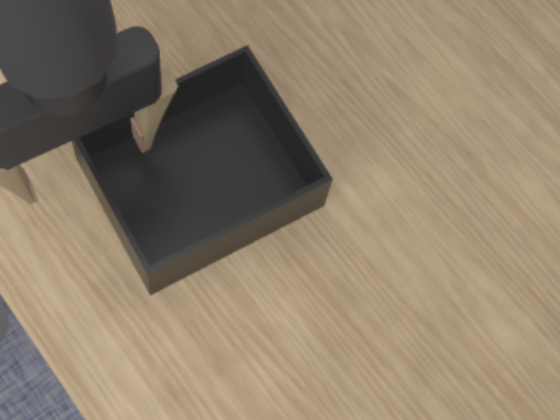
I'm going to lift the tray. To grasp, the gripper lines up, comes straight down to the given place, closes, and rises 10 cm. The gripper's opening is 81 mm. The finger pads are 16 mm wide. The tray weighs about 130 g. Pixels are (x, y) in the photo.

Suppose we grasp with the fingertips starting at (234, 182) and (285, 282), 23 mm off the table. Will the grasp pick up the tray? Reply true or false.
true
